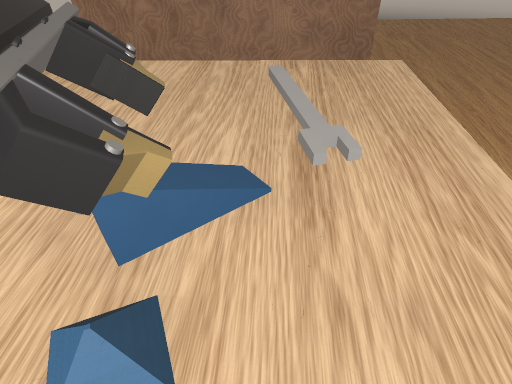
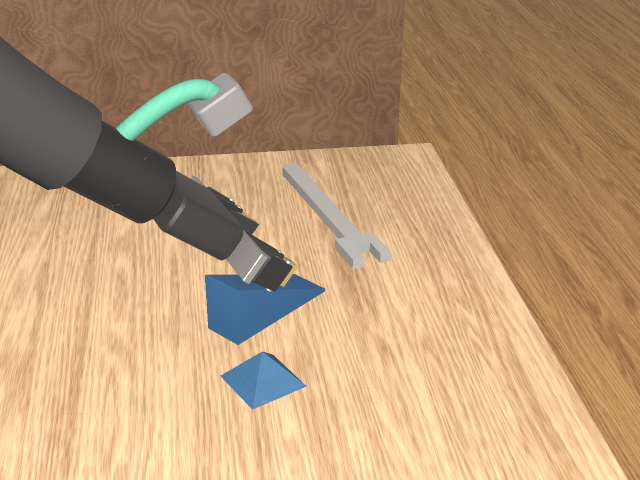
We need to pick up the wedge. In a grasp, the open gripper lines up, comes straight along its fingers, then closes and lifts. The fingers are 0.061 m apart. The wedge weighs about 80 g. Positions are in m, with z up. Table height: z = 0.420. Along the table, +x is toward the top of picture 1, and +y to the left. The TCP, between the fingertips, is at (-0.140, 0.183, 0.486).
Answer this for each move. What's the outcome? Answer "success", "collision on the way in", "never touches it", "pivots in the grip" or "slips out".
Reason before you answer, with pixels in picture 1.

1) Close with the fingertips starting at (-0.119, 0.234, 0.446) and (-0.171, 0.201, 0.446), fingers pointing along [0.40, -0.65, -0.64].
Open fingertips: (93, 178) and (119, 245)
Their height above the table: 0.026 m
Way in: clear.
The fingers overlap it by 0.017 m from their tips.
Width at the pads: 0.033 m
Once gripped, the pads press on it head-on.
Weight: about 80 g
Center of mass: (163, 198)
The pads can hold that.
Answer: success
